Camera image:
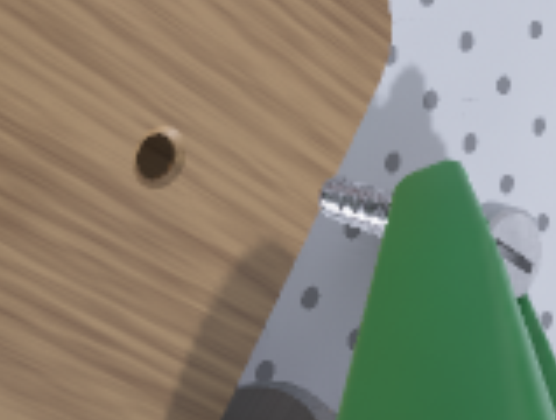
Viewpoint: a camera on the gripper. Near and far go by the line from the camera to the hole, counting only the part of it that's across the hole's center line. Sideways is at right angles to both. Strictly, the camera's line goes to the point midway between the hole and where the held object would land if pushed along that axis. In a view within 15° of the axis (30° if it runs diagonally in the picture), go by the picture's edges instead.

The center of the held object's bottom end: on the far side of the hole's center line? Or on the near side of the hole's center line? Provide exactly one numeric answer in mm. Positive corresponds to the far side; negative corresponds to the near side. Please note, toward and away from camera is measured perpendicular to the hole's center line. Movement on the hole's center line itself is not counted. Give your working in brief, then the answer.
Tip at (333, 196), hole at (159, 157)
Gap along the axis ≈ 37.7 mm
Pushed straight in, it lands at (176, 142)
Its miss has a component of 10.3 px to the far side
Scale that way ≈ 5.84 px/mm
Offset = 10.3 / 5.84 = 1.8 mm
So: 1.8
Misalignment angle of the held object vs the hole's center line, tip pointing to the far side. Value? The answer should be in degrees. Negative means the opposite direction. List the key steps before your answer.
If it were straight, the held object would be seen about 40° from end-on
It's seen about 40° from end-on
Its rear end leans 40 - 40 = 0°
So: 0
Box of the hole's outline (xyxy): [139, 134, 179, 180]
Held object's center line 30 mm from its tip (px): (512, 256)
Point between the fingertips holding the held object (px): (454, 217)
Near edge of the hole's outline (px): (141, 151)
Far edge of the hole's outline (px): (177, 163)
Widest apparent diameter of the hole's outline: 47 px
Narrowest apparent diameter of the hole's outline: 38 px
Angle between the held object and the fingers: 44 deg
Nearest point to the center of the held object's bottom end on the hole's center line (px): (315, 215)
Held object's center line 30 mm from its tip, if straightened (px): (513, 257)
